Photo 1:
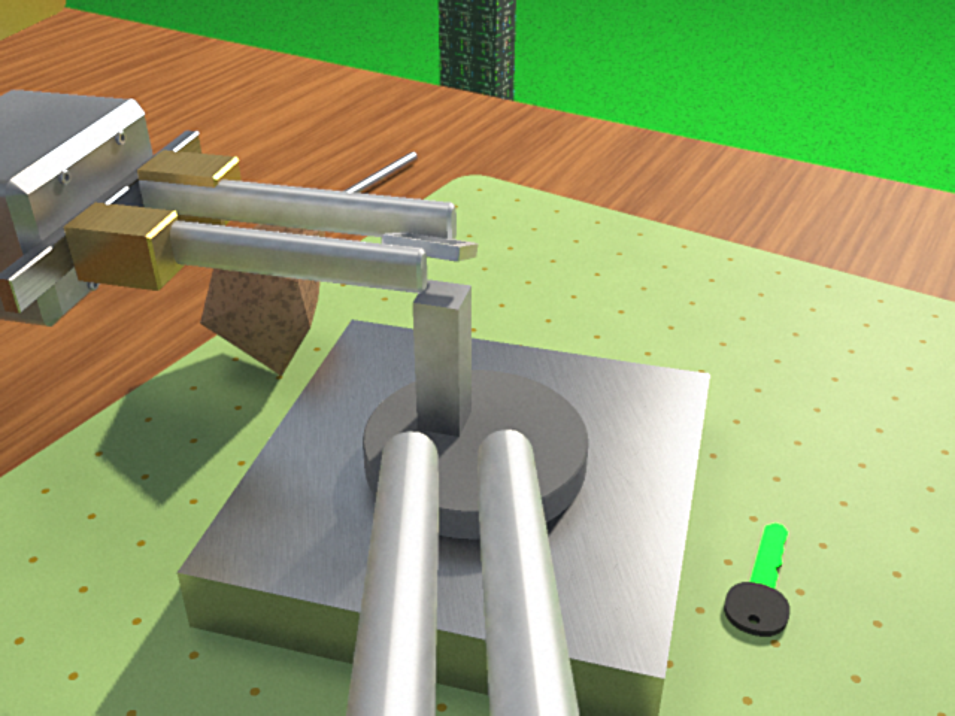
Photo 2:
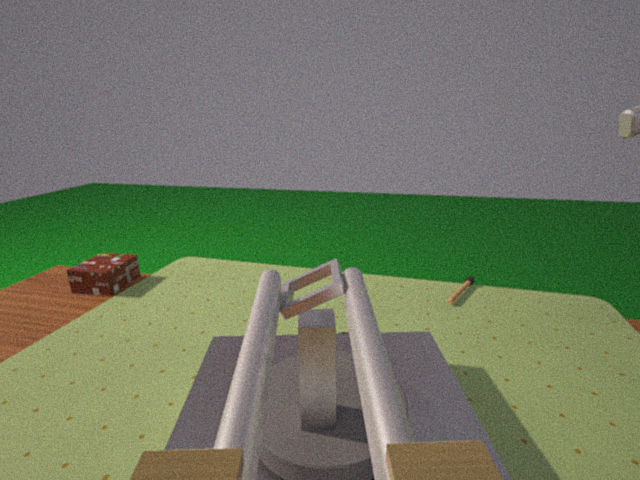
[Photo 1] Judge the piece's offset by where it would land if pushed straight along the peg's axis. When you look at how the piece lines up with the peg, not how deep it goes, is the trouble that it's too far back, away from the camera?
Yes
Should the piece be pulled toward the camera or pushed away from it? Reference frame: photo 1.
pulled
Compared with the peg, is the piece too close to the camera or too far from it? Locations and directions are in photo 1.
Too far
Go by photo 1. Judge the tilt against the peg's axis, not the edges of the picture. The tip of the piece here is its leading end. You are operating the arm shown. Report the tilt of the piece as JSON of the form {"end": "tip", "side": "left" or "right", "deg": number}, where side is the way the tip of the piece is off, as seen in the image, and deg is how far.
{"end": "tip", "side": "left", "deg": 9}
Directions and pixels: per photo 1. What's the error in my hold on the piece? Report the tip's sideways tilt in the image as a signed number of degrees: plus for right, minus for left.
-9°
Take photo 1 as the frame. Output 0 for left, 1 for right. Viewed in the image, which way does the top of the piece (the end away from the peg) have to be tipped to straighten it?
0
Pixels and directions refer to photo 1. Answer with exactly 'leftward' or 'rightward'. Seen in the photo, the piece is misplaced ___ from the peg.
leftward
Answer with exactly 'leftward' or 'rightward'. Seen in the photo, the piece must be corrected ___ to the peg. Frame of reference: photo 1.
rightward
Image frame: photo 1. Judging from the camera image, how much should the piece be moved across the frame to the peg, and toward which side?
3.8 mm toward the right
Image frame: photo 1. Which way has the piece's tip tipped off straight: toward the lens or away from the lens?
Toward the lens, by 24°.
